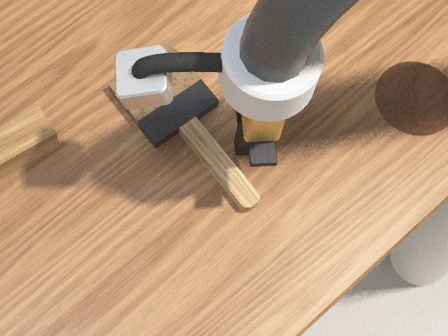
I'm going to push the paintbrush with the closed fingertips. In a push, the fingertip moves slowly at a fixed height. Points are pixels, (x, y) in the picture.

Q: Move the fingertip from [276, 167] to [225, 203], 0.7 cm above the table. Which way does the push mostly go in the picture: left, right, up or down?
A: left

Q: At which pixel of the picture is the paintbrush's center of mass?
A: [180, 116]

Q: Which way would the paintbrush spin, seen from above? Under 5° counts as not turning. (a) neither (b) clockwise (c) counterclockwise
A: b
